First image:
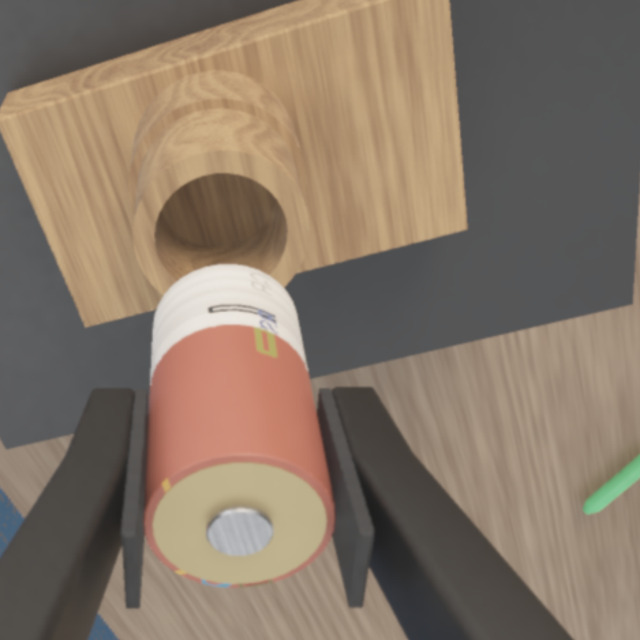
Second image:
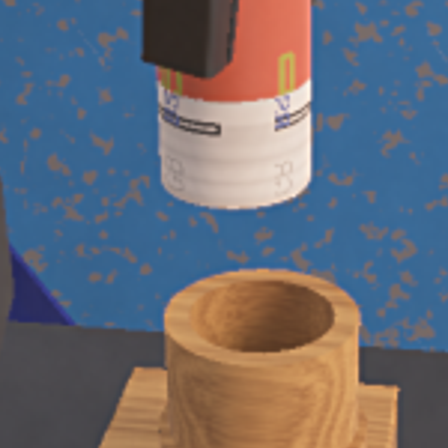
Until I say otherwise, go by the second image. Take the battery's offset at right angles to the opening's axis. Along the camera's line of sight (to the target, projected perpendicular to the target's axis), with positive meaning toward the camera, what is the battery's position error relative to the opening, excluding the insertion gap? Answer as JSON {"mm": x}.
{"mm": -2.1}
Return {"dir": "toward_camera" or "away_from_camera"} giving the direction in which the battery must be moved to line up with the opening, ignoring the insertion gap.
{"dir": "toward_camera"}
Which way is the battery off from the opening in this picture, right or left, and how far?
Left, 4.3 mm
